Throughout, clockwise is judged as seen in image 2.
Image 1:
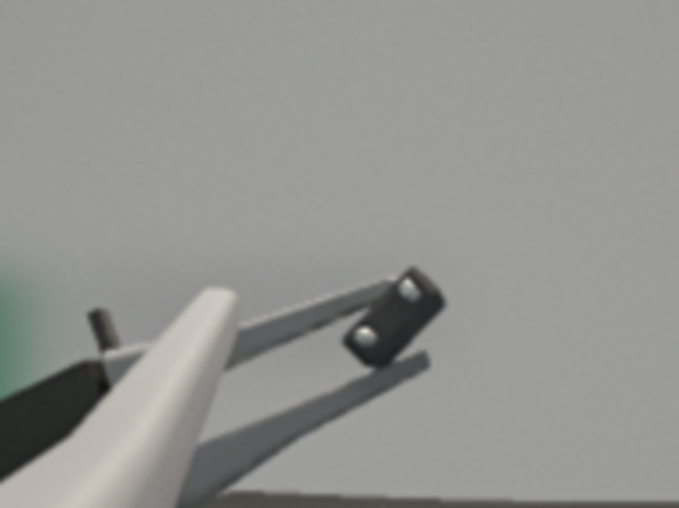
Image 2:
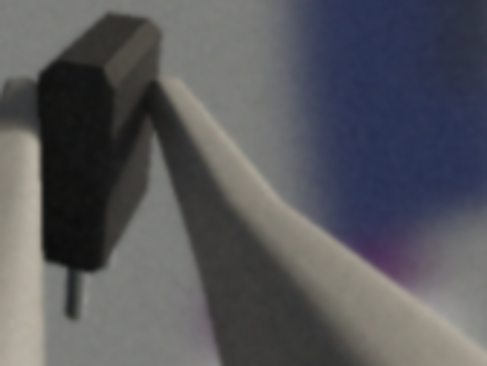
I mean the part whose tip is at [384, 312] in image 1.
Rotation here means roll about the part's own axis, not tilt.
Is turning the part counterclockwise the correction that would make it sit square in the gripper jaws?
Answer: yes

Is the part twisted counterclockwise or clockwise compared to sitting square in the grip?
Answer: clockwise
